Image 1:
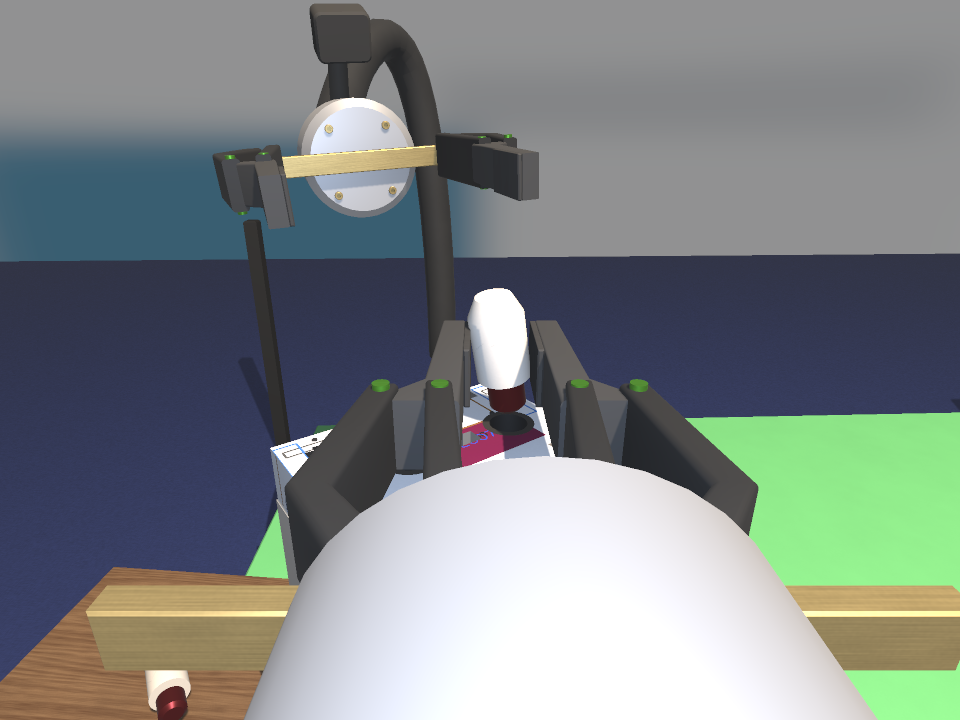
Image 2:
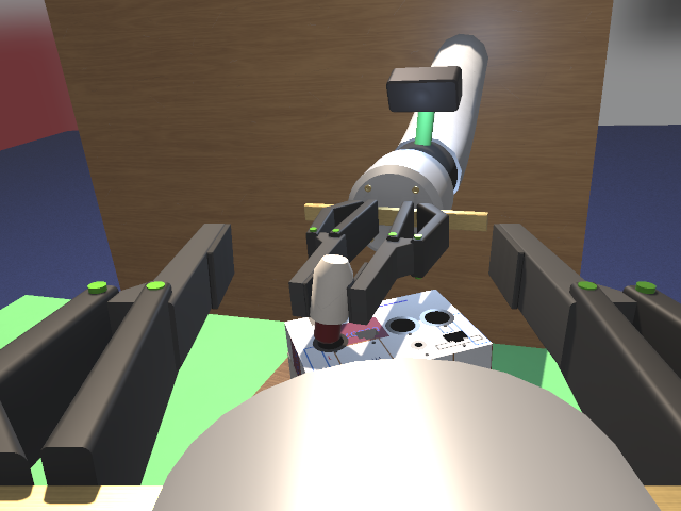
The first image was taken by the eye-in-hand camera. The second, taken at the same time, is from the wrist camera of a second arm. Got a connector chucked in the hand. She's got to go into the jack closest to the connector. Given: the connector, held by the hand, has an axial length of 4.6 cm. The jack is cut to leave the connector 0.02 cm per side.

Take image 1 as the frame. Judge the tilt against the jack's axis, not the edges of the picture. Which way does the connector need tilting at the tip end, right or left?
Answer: Left
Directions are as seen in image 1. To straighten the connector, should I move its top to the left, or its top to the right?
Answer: Top to the right
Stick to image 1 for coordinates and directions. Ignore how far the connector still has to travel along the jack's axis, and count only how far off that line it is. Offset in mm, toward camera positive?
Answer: -5 mm
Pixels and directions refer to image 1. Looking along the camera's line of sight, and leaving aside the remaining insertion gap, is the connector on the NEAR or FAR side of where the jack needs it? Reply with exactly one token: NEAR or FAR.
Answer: FAR
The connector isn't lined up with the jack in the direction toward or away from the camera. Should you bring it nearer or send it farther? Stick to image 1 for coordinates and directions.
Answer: Nearer
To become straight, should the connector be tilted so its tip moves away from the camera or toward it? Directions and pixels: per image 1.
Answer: It should be tilted so its tip moves toward the camera.
